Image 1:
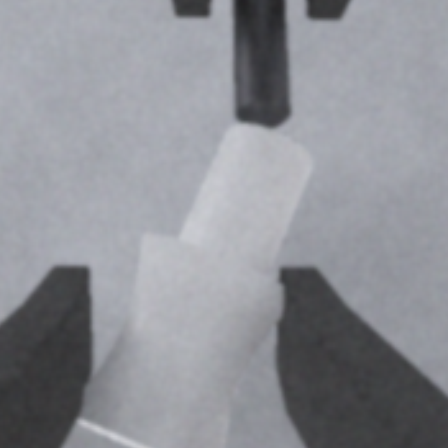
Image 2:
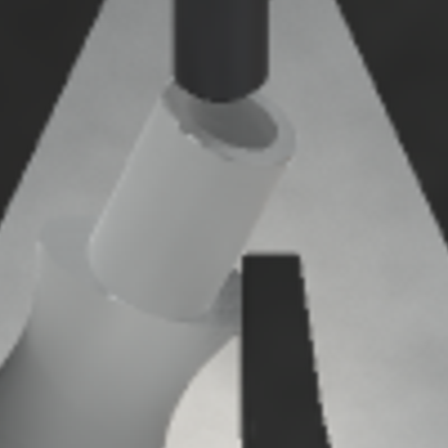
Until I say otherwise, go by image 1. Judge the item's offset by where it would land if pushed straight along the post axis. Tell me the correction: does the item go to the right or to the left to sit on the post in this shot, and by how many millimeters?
To the left, 1.0 millimeters
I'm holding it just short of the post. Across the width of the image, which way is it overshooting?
To the right.
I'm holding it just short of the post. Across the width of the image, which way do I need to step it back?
To the left.
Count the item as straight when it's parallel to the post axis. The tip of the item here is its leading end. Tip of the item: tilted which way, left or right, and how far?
22.9° to the right
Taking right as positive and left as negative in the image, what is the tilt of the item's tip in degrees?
22.9°
